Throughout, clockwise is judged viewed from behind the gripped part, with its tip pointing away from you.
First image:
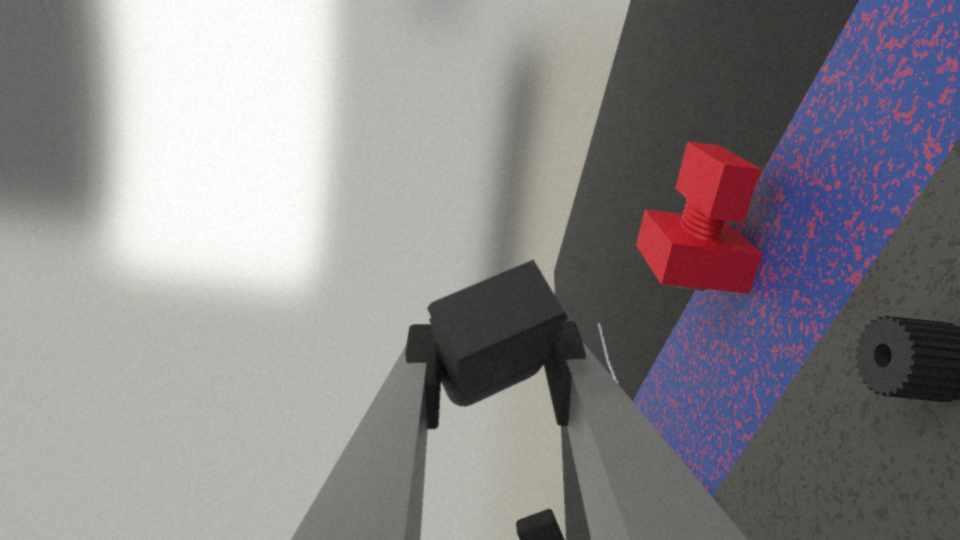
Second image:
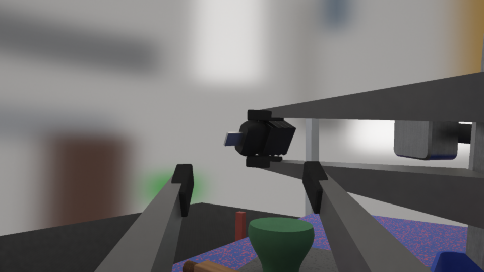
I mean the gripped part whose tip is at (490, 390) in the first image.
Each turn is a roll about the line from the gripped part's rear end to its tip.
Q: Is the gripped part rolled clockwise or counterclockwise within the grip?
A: counterclockwise
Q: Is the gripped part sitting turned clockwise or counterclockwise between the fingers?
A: counterclockwise
